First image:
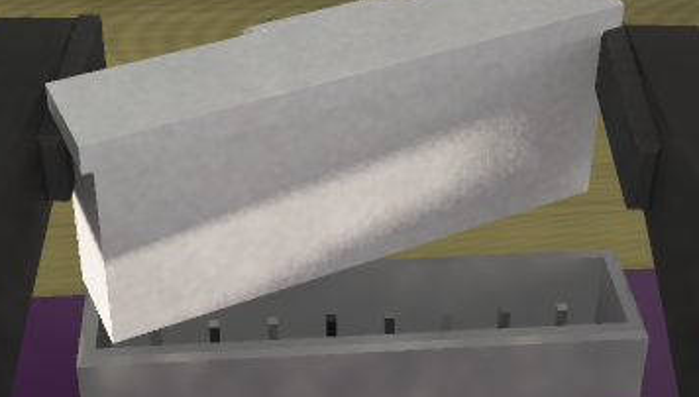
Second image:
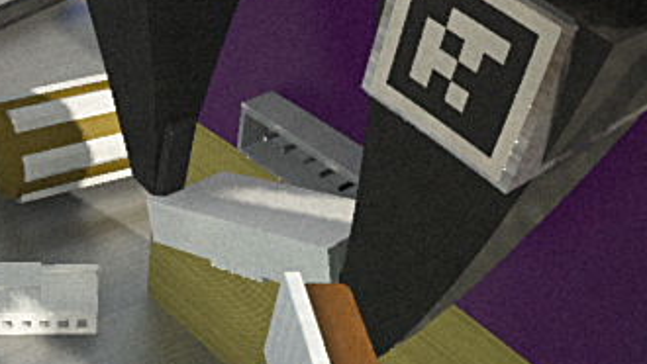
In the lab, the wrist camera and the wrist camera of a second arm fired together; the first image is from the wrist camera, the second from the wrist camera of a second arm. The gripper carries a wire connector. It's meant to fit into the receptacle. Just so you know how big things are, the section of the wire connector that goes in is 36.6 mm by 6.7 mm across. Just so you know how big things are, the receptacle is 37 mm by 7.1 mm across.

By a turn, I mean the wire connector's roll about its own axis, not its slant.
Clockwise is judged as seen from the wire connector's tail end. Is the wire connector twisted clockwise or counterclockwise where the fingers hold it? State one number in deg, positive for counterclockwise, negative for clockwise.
26
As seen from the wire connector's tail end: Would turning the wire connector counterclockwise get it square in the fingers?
no
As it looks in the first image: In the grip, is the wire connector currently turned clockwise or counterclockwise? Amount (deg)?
26° counterclockwise
